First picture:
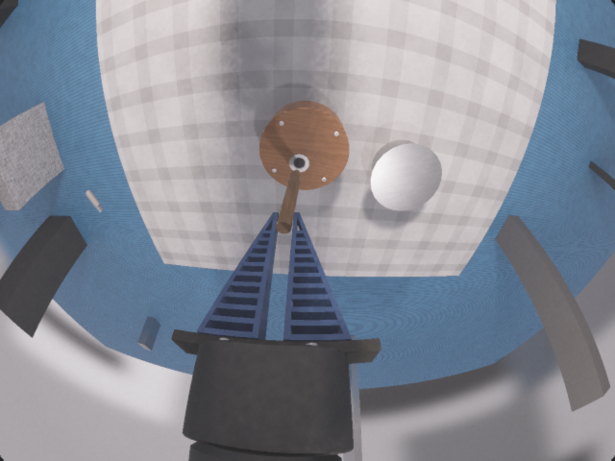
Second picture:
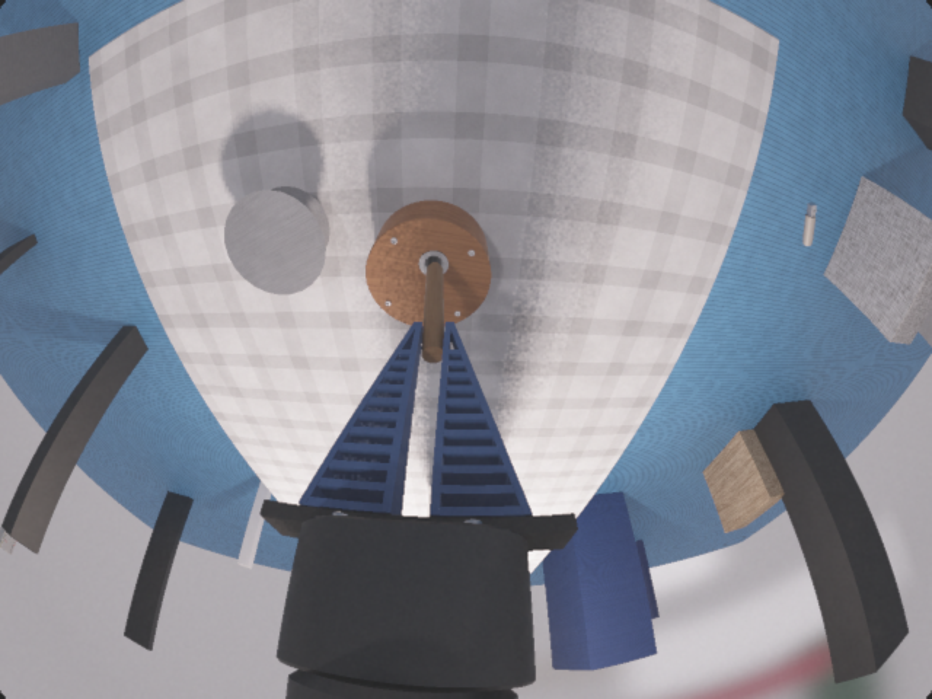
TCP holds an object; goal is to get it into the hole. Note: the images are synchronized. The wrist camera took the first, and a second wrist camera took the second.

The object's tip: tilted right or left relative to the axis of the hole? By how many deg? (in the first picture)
3° right
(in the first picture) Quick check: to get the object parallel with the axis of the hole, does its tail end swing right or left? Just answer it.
right
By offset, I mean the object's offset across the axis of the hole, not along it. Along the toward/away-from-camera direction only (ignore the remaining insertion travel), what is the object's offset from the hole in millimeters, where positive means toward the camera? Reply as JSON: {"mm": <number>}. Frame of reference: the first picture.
{"mm": -4.5}
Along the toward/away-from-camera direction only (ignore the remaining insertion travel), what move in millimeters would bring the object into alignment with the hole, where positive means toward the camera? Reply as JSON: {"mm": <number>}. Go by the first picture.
{"mm": 4.5}
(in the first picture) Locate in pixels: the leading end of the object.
(296, 172)
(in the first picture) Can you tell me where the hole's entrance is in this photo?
(299, 163)
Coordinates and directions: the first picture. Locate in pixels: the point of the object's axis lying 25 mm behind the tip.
(293, 185)
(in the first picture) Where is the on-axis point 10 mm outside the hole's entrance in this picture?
(298, 167)
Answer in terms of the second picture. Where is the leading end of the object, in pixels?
(435, 265)
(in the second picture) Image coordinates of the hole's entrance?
(433, 264)
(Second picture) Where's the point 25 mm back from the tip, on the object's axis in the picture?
(434, 287)
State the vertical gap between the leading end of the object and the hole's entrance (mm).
10.5
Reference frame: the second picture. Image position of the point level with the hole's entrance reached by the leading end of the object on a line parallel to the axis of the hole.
(436, 258)
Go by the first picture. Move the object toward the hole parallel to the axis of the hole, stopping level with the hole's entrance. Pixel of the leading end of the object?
(297, 167)
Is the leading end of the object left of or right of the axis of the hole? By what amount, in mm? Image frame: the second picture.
1.0 mm right
